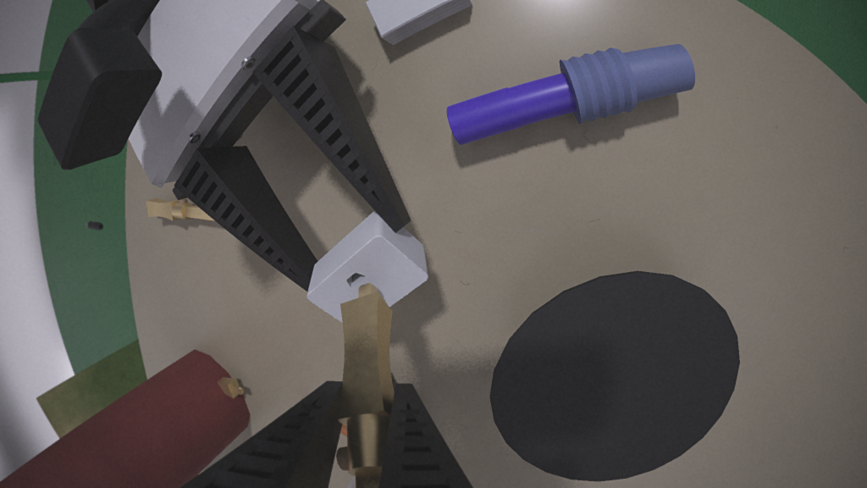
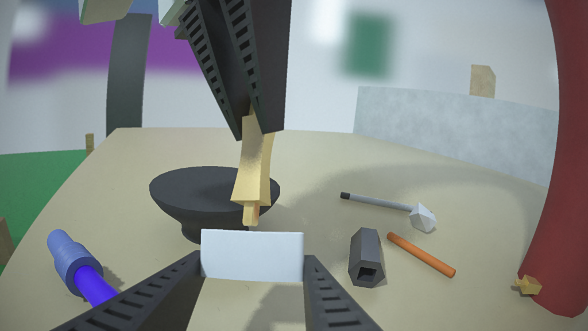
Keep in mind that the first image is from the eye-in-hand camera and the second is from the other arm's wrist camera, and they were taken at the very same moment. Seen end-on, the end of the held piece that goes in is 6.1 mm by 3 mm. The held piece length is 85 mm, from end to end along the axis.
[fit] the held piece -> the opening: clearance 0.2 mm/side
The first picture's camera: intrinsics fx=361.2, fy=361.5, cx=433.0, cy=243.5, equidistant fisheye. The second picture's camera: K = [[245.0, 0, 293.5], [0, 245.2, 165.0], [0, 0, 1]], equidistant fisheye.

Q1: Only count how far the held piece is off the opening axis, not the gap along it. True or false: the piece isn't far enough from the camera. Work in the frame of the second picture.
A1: False

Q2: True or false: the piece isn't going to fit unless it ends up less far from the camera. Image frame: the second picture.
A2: True

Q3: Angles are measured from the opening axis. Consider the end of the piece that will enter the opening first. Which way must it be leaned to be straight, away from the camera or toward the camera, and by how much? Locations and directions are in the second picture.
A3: Away from the camera, 5°

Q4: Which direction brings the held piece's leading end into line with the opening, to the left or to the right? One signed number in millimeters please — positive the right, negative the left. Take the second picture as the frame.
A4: 1.3

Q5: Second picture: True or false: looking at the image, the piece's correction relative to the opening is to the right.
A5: True

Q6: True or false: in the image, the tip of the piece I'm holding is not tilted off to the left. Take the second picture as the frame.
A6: False

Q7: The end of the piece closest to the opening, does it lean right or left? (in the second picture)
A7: It leans left.

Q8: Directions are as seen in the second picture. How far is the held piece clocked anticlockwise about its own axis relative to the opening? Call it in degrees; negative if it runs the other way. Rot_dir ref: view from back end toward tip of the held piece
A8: -21

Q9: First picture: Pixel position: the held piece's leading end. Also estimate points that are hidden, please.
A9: [366, 286]

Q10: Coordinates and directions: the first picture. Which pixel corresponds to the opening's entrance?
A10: [354, 279]

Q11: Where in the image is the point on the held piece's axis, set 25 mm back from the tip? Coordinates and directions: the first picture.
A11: [367, 357]

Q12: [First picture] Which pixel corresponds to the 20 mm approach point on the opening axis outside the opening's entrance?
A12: [350, 328]

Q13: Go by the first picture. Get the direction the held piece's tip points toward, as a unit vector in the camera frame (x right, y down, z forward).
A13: [-0.13, -0.64, 0.76]

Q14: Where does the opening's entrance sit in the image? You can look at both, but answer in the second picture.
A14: [252, 231]

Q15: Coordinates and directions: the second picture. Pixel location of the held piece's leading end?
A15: [248, 225]

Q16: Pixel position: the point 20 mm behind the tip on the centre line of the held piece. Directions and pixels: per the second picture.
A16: [254, 172]

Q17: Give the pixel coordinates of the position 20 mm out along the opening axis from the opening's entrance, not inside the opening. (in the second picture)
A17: [254, 175]

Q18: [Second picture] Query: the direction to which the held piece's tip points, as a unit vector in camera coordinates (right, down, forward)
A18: [-0.05, 0.94, -0.35]

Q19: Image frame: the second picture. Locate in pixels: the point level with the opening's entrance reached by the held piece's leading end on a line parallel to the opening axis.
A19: [248, 231]

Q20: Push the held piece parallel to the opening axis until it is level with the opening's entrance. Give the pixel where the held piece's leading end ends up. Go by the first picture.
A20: [366, 282]
